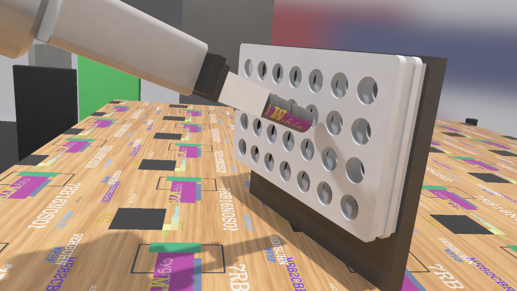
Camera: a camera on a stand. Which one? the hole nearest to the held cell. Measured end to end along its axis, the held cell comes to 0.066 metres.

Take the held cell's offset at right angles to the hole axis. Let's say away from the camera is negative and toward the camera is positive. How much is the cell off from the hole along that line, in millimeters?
+6 mm
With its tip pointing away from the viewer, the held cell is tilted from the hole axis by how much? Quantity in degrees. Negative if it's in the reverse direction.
11
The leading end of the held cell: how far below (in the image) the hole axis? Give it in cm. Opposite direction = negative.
0.4
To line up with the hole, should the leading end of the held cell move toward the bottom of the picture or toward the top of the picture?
up
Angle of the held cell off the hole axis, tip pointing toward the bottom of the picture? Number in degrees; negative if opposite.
17
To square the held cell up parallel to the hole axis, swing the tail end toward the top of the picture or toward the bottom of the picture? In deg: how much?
down, 17°
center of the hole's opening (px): [311, 116]
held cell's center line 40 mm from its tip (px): [268, 106]
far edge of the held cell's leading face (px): [296, 120]
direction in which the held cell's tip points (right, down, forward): [0.73, 0.24, 0.65]
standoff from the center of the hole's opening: 1.1 cm
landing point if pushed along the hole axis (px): [315, 121]
